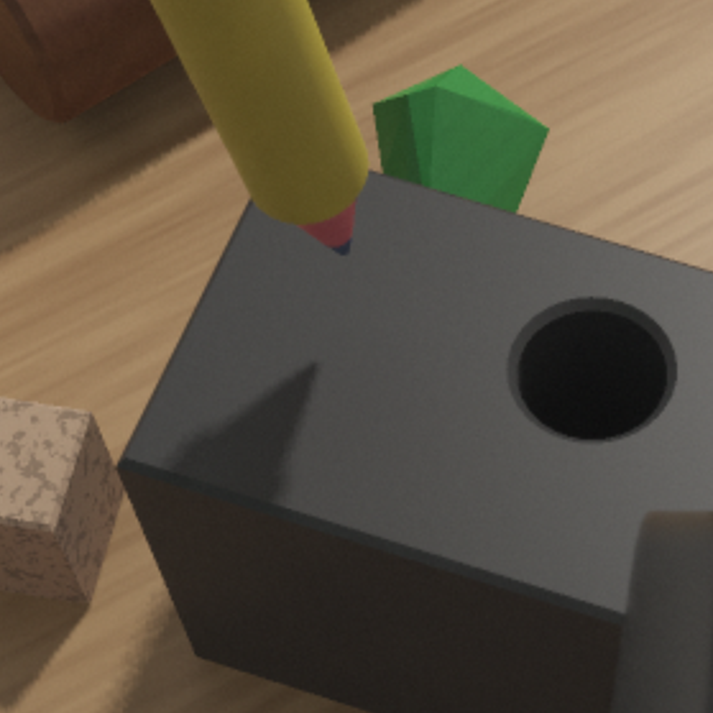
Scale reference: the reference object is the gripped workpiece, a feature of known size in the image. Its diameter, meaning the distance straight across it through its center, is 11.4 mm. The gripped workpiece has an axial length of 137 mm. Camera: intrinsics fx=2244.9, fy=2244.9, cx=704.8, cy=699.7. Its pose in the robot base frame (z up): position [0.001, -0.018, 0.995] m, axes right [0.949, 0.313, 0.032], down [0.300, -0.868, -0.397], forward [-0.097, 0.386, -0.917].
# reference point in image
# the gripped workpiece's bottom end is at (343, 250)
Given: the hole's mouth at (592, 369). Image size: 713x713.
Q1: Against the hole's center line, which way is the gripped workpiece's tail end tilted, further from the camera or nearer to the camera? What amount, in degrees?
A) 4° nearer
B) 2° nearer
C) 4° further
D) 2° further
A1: A
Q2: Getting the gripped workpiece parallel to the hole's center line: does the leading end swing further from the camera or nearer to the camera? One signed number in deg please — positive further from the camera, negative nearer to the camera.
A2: -4
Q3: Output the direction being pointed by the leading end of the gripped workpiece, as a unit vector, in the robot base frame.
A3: [0.07, 0.12, -0.99]
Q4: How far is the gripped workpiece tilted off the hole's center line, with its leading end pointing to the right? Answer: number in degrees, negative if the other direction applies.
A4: 7
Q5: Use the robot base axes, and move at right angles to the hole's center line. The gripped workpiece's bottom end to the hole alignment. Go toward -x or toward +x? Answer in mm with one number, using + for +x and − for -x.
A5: 24.9
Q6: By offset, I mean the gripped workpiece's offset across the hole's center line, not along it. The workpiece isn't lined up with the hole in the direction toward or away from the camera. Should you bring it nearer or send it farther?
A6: Nearer
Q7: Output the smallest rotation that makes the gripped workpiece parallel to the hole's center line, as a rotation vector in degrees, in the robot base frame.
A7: [-7, 4, 0]
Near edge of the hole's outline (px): (601, 434)
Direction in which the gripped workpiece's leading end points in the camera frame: [0.07, 0.31, 0.95]
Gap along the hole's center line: 9.8 mm
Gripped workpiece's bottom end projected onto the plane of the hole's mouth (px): (355, 306)
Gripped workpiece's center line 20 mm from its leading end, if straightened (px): (317, 119)
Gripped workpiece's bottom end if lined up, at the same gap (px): (590, 314)
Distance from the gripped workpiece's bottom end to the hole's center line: 25.0 mm
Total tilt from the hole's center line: 8°
